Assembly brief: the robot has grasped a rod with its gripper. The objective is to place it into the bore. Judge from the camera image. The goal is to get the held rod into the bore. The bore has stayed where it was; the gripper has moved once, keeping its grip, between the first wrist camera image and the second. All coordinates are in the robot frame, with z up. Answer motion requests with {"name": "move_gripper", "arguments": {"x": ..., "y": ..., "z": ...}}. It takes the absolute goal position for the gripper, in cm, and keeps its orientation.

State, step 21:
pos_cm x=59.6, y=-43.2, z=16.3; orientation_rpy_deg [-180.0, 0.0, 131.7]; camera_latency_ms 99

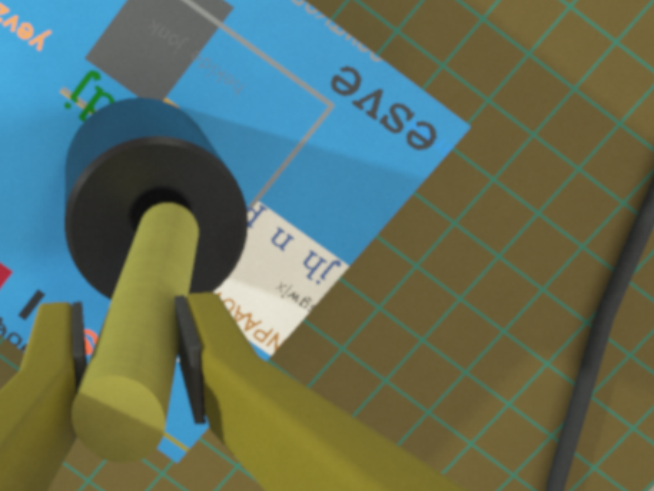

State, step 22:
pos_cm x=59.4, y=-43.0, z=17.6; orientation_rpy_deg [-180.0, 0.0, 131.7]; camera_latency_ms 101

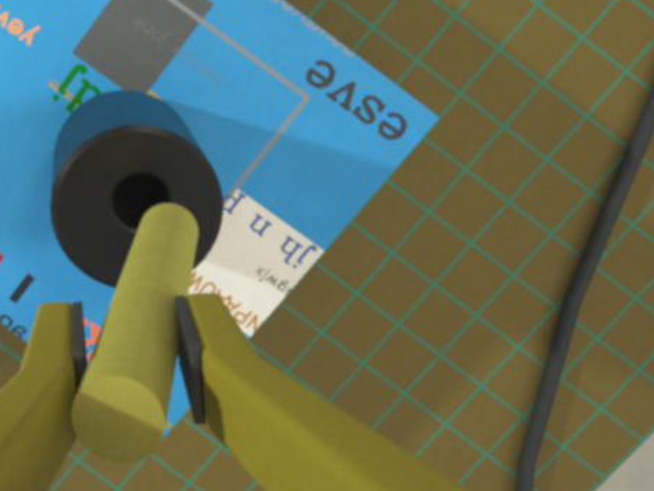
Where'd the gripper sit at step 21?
x=59.6, y=-43.2, z=16.3

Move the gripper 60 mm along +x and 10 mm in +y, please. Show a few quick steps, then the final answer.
Now at x=59.4, y=-43.0, z=17.6
Move by x=6.0, y=1.0, z=0.0
x: 59.4 + 6.0 = 65.4
y: -43.0 + 1.0 = -42.0
z: 17.6 + 0.0 = 17.6
Answer: {"name": "move_gripper", "arguments": {"x": 65.4, "y": -42.0, "z": 17.6}}
